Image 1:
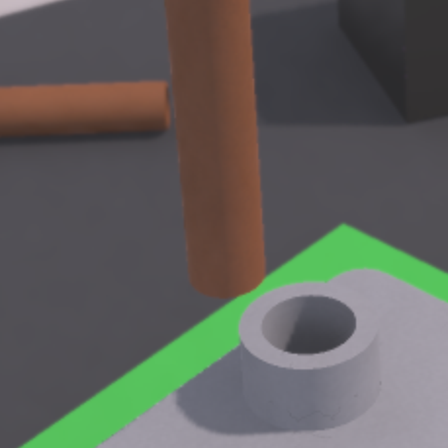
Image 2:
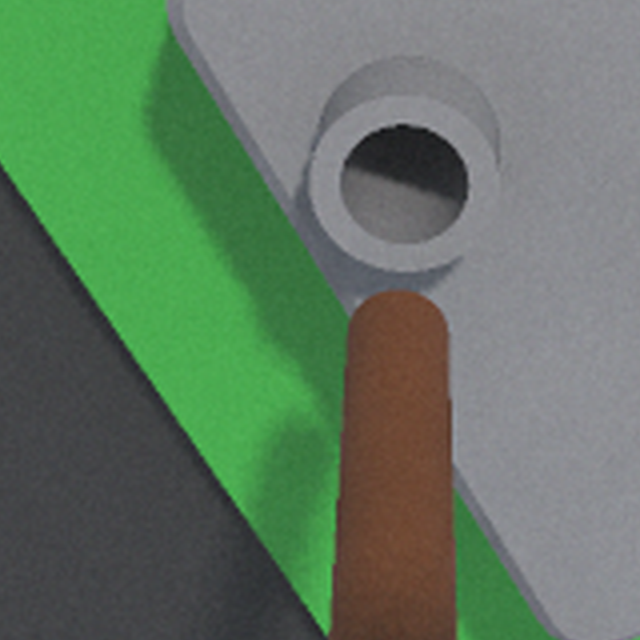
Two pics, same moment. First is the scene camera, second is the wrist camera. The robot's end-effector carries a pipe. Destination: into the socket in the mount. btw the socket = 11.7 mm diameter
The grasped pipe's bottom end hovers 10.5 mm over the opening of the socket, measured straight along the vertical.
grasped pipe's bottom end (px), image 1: [227, 273]
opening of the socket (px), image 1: [308, 324]
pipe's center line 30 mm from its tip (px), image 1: [211, 60]
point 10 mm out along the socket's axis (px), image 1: [305, 258]
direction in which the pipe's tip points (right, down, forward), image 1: [-0.02, 0.83, 0.56]
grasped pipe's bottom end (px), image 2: [398, 335]
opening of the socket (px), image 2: [404, 185]
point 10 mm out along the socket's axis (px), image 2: [399, 232]
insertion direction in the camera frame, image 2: [0.05, -0.54, 0.84]
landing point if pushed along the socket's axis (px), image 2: [402, 282]
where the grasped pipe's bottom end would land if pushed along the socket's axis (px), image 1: [232, 343]
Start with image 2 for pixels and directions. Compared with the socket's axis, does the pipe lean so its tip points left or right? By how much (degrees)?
left, 2°
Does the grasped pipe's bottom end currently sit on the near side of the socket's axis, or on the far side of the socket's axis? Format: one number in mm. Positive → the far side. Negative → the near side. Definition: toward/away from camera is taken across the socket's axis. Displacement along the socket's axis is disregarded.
10
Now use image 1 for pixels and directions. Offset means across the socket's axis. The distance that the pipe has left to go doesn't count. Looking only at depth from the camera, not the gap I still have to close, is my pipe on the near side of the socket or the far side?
It's on the near side.
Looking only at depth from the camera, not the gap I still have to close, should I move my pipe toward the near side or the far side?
Toward the far side.
